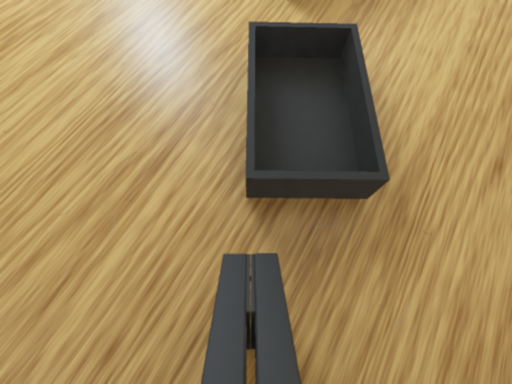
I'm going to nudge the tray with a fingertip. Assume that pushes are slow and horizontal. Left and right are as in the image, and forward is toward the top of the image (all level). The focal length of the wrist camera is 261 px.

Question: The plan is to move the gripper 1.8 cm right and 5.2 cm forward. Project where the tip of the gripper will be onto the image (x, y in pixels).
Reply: (286, 163)

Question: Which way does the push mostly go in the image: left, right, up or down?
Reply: up

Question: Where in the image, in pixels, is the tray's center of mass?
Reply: (303, 109)

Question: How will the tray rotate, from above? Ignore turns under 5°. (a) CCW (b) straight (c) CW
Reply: b
